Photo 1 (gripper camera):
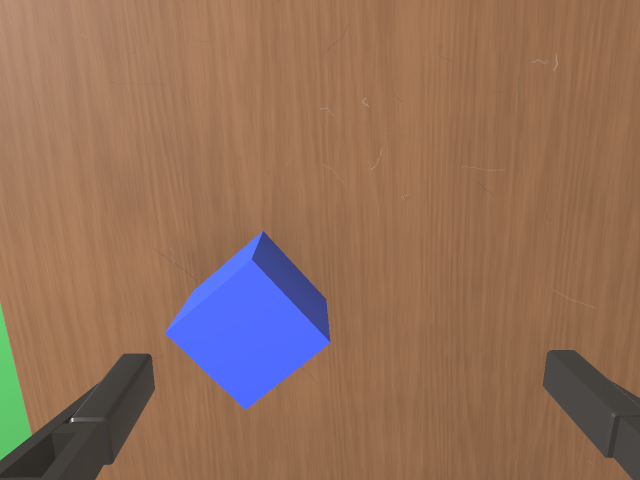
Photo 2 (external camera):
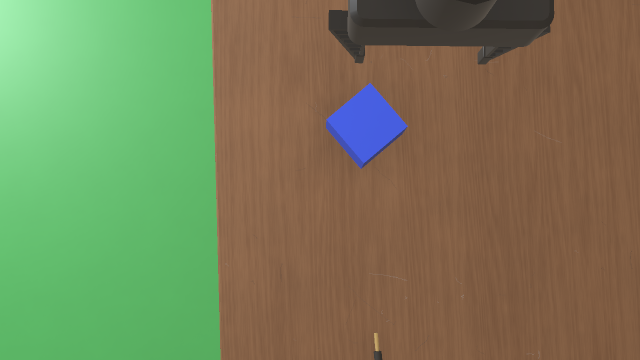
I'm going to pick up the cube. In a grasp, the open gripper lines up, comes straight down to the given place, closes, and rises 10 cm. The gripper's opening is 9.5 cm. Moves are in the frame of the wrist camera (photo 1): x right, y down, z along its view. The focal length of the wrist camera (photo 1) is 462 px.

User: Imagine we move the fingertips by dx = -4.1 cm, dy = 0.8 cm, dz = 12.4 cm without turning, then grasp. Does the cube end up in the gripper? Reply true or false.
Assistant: true

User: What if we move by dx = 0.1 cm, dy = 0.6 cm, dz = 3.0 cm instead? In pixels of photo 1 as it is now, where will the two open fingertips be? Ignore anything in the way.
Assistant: [191, 363] and [499, 361]

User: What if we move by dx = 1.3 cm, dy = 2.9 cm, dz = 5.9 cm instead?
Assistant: [247, 404] and [501, 401]

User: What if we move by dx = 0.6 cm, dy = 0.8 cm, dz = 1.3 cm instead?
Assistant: [194, 388] and [542, 384]
